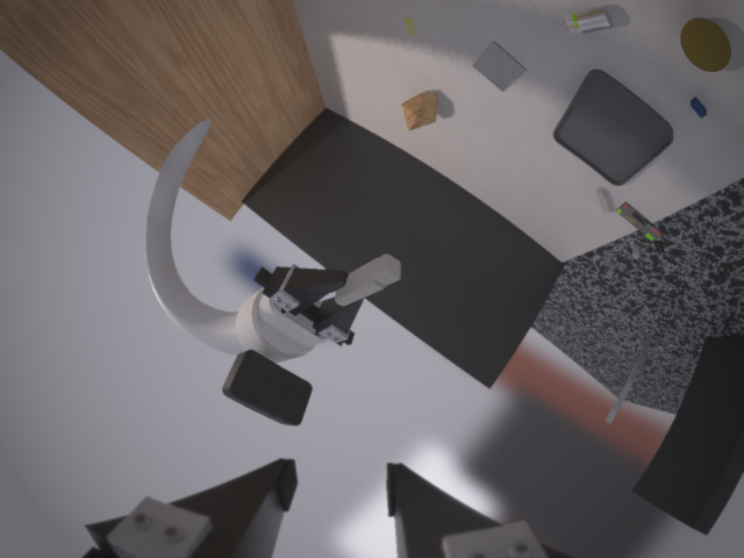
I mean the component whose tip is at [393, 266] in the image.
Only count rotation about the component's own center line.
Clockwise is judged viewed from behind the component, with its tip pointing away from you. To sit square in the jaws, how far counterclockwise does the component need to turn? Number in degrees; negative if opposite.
13

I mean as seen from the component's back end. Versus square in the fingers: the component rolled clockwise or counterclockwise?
clockwise

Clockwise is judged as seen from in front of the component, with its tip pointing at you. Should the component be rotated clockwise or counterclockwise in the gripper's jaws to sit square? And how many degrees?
clockwise, 13°
